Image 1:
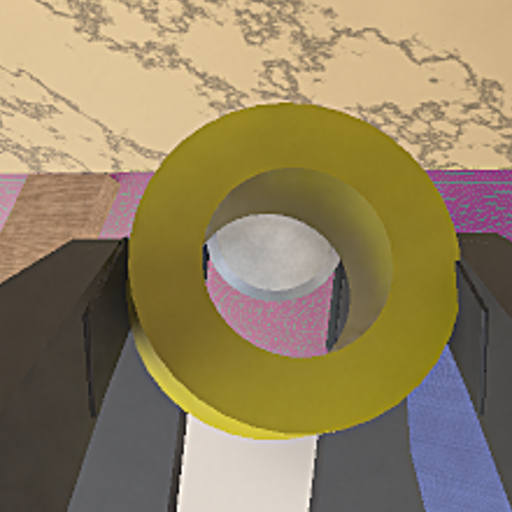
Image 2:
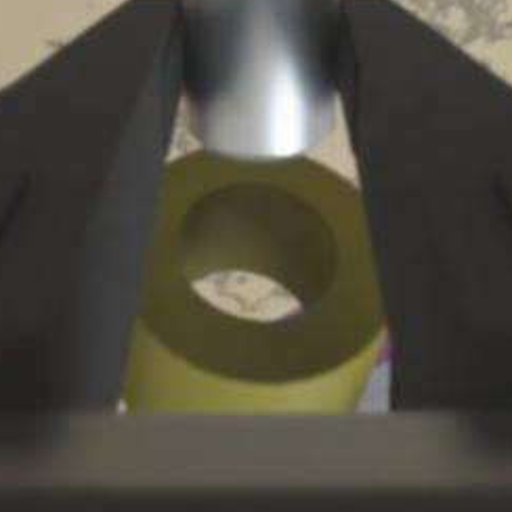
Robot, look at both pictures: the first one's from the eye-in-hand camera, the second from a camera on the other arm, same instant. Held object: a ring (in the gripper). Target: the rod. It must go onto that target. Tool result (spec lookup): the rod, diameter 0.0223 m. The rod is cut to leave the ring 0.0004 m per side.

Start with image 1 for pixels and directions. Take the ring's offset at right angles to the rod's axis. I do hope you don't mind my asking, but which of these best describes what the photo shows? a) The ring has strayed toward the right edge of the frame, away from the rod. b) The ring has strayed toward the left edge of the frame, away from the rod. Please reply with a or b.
b

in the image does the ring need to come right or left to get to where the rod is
right

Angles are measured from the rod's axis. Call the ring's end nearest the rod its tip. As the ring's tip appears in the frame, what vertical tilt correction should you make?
Tip tilted up

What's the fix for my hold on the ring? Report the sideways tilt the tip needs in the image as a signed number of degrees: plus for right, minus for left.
10°

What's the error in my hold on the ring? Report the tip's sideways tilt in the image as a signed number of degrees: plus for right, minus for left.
-10°

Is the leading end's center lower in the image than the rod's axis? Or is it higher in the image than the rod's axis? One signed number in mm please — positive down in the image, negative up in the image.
8
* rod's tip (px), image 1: (275, 232)
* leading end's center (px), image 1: (270, 292)
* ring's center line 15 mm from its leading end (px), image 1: (289, 270)
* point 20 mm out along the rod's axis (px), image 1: (274, 239)
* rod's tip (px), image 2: (260, 132)
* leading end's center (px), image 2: (258, 245)
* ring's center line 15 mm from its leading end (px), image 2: (245, 310)
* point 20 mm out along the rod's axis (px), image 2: (260, 253)
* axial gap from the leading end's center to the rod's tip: 14 mm
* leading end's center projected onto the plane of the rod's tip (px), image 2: (258, 157)
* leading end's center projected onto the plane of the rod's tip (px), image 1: (271, 282)

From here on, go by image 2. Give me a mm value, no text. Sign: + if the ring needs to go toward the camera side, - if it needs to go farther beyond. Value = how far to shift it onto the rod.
-8

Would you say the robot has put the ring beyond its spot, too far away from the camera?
No

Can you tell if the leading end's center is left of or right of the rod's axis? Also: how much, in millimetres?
0 mm
